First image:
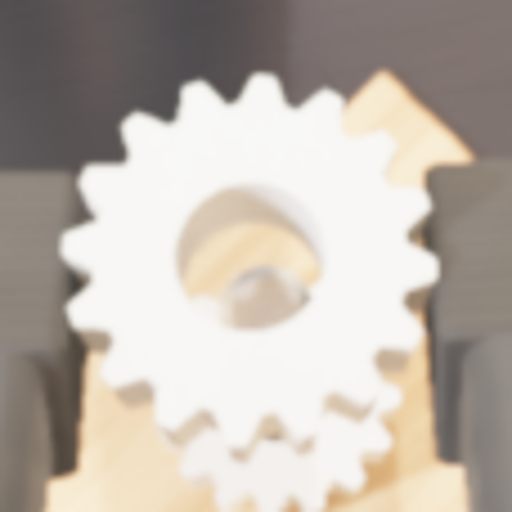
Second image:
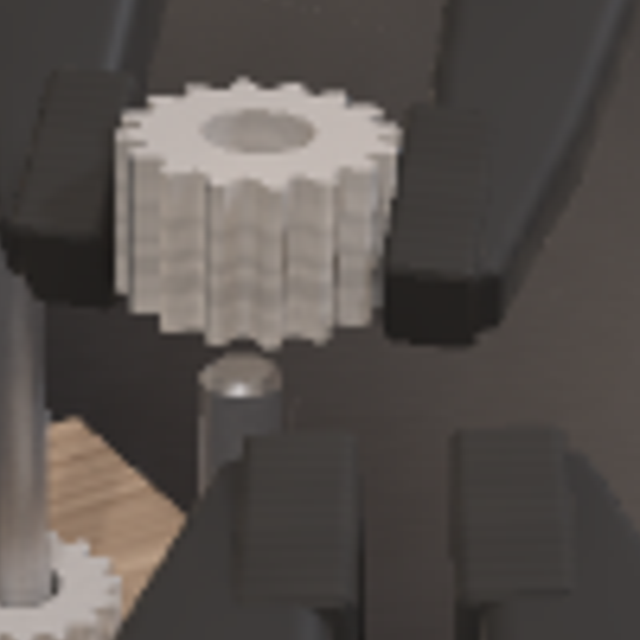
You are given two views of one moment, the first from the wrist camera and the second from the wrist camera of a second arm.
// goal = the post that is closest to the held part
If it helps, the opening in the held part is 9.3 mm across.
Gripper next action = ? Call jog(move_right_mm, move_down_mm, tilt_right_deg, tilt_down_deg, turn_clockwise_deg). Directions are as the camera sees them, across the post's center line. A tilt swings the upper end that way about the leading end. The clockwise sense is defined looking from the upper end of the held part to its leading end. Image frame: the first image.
jog(0.7, 0.0, -1, 0, 0)
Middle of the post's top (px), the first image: (266, 311)
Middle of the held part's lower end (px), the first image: (253, 293)
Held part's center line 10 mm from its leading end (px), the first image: (251, 266)
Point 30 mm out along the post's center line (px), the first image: (256, 229)
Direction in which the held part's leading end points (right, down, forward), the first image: [-0.03, 0.26, 0.97]
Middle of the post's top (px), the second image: (242, 368)
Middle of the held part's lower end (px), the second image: (253, 283)
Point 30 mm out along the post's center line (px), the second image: (255, 26)
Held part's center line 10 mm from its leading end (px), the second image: (256, 171)
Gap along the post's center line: 7.9 mm
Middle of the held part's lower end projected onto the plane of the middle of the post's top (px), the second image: (250, 369)
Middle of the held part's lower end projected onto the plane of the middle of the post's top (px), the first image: (256, 311)
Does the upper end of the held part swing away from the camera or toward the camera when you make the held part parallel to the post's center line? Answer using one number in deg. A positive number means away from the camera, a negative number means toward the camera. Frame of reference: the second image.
0
